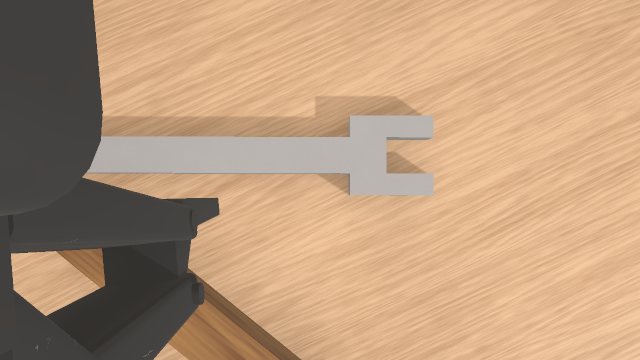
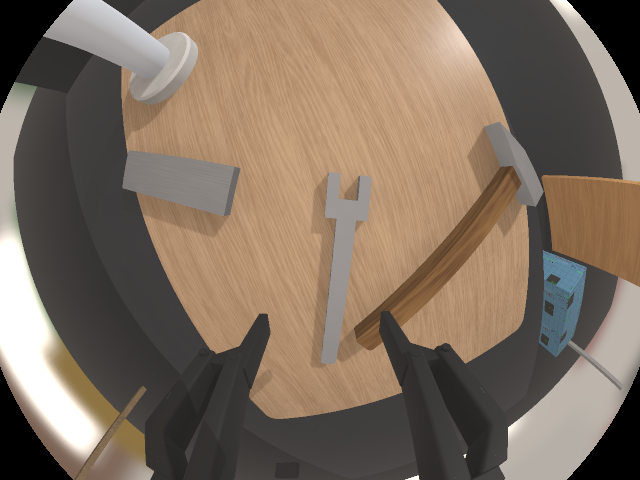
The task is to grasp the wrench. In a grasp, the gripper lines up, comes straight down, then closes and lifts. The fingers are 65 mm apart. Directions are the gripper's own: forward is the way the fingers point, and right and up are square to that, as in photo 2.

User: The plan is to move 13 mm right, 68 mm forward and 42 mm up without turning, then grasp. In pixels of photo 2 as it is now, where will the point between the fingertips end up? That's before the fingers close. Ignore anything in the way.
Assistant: (338, 231)

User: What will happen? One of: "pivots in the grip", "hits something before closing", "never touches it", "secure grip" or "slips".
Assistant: secure grip
